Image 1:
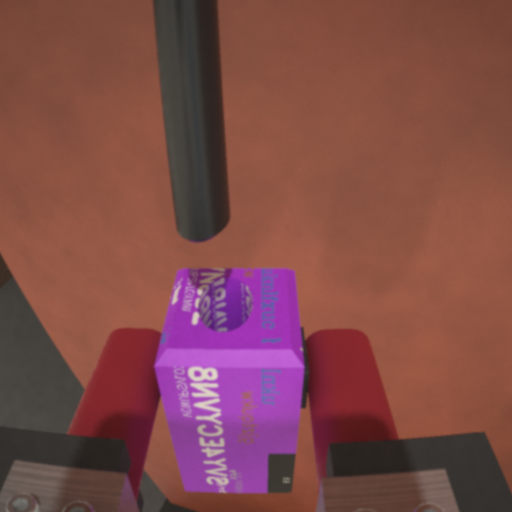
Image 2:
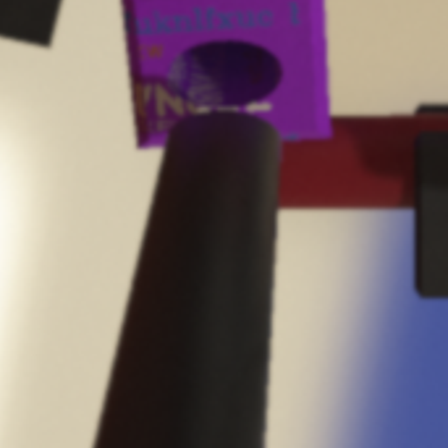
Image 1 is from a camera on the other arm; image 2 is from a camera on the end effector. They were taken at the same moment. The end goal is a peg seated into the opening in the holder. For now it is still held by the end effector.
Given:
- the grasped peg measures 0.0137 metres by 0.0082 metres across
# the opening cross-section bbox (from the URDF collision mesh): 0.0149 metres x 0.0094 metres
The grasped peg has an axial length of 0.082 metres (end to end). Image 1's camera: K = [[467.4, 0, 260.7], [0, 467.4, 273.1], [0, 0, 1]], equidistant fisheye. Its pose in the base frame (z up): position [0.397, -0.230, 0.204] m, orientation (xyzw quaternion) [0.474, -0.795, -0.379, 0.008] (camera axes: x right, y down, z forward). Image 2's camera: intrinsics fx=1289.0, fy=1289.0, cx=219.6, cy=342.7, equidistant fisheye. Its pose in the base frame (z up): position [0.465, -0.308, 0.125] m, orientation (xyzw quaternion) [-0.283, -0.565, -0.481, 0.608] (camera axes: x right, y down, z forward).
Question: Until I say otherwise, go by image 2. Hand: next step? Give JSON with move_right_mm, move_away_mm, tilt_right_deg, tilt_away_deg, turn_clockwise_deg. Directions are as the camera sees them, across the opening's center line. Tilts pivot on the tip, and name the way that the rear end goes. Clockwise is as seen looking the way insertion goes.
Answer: {"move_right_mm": -0.4, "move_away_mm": -2.6, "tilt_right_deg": 2, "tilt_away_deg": -2, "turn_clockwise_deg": -3}

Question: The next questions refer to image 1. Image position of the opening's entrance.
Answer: [225, 302]

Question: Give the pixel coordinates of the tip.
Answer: [204, 223]

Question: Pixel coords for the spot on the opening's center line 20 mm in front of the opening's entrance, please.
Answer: [219, 197]

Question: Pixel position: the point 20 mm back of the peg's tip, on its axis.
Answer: [192, 94]

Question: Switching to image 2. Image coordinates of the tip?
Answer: [224, 139]

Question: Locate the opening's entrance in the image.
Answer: [224, 74]

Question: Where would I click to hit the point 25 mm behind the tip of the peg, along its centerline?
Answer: [209, 240]

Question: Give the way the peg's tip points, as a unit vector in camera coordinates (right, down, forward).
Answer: [0.06, -0.55, 0.83]

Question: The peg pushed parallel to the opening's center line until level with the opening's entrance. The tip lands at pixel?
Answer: [226, 93]

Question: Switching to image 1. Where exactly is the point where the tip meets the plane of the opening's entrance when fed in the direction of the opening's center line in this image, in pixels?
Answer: [210, 303]
